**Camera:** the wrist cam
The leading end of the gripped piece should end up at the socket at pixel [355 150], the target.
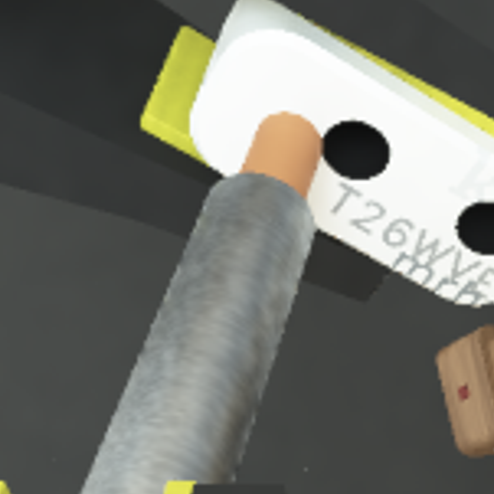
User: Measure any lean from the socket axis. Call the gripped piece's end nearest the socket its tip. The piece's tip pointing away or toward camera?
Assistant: toward
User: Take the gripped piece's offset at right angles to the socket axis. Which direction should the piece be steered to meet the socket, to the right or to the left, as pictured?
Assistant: It should be steered to the right.
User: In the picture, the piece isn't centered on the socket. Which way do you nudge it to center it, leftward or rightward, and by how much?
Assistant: Rightward, 6.0 mm
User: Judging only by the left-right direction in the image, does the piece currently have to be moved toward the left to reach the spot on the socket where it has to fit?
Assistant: No
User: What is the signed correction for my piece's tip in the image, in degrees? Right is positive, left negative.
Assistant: -3°
